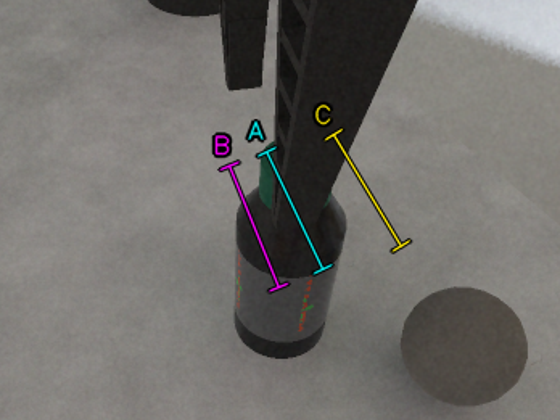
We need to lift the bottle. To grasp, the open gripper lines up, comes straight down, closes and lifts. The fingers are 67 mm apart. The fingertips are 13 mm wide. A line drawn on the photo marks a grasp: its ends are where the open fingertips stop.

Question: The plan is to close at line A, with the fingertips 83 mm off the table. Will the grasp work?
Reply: Yes.
